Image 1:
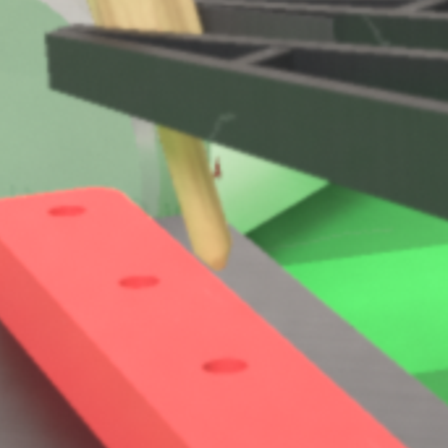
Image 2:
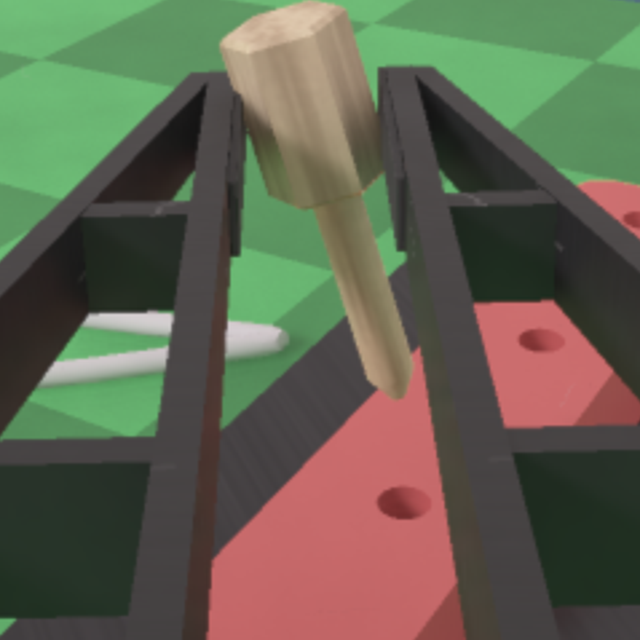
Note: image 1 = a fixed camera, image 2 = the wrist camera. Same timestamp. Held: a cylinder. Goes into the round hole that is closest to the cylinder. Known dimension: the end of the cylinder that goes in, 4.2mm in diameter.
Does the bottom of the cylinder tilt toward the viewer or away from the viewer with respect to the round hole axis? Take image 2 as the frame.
Toward
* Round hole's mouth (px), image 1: (225, 366)
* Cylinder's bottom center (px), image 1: (219, 267)
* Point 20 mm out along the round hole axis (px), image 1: (217, 187)
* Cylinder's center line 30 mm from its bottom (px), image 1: (143, 12)
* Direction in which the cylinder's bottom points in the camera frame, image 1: [0.28, 0.83, 0.48]
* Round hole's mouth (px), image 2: (404, 502)
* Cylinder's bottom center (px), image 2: (398, 395)
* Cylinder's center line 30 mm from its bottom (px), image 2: (299, 81)
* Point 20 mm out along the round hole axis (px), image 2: (403, 308)
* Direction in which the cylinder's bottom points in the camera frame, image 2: [0.30, 0.90, 0.31]
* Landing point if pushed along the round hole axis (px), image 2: (399, 504)
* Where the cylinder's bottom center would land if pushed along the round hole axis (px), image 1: (223, 367)
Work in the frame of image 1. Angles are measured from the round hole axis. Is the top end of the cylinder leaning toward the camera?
Yes
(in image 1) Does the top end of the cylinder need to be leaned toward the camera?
No
